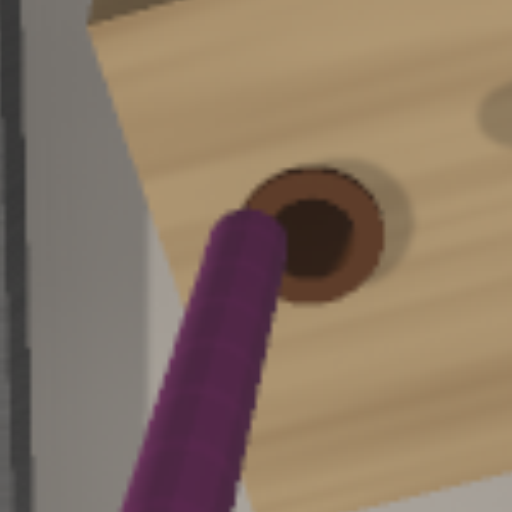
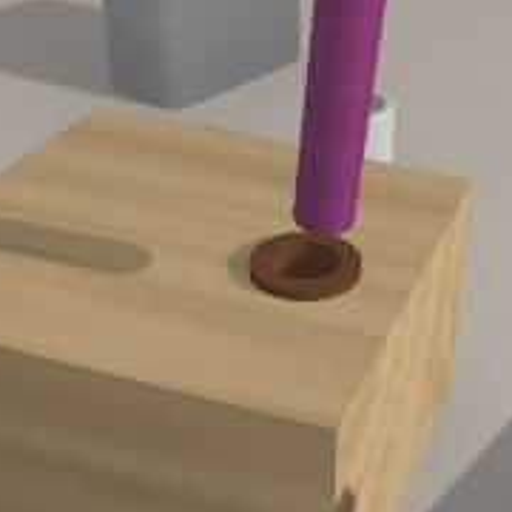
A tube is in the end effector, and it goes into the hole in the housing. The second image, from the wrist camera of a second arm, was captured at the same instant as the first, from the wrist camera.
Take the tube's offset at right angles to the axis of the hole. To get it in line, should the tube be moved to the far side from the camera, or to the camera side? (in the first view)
To the far side from the camera, 5 mm.
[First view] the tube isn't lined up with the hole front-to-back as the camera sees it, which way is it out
forward, toward the camera
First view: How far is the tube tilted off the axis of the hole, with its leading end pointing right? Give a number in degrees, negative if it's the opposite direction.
7
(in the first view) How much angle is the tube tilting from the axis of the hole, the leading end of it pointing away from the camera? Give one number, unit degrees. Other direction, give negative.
3
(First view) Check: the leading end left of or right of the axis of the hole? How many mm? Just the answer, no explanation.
5 mm left
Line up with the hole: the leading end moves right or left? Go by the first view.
right
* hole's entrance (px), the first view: (310, 239)
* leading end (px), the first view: (248, 245)
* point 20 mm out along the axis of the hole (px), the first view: (326, 360)
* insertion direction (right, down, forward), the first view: [-0.01, -0.36, 0.93]
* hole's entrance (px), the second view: (305, 260)
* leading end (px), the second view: (323, 216)
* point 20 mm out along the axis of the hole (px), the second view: (307, 92)
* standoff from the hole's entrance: 9 mm
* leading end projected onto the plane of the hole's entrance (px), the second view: (322, 294)
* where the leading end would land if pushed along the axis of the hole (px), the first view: (245, 195)
